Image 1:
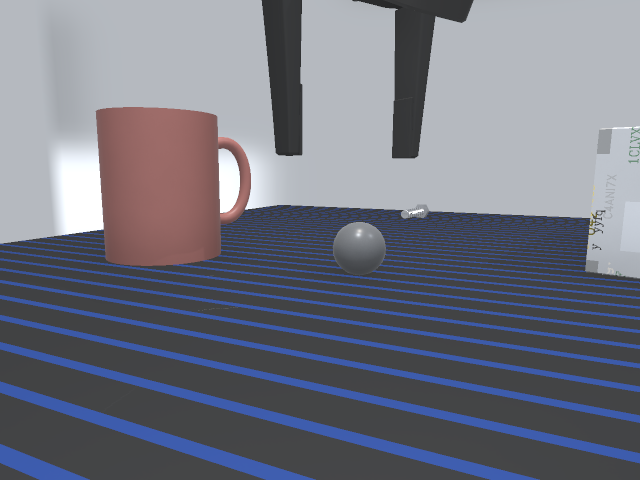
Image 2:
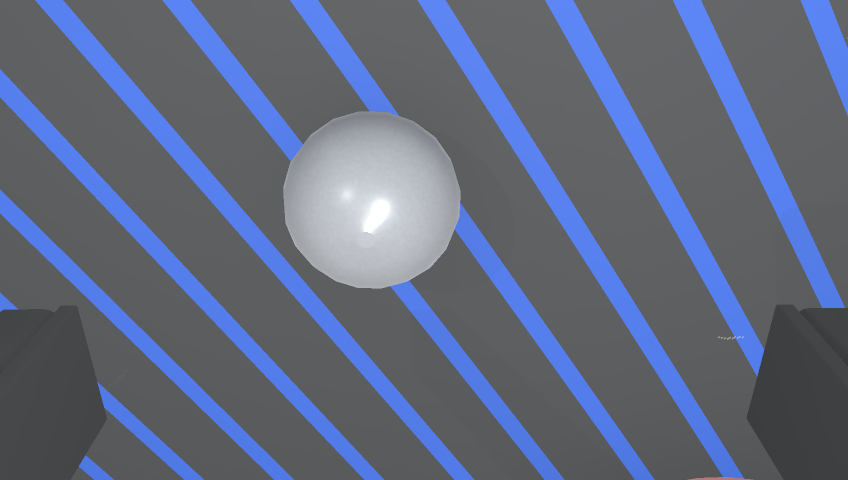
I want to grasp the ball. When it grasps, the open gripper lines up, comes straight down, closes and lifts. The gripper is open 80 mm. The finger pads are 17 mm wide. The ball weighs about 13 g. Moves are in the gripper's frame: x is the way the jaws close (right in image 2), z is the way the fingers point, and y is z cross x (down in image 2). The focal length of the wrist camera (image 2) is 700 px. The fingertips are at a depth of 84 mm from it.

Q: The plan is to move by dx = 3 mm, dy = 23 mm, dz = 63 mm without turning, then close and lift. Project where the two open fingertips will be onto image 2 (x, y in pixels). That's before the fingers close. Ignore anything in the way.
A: (256, 273) and (627, 272)

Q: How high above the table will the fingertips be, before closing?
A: 13 mm

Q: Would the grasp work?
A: No.
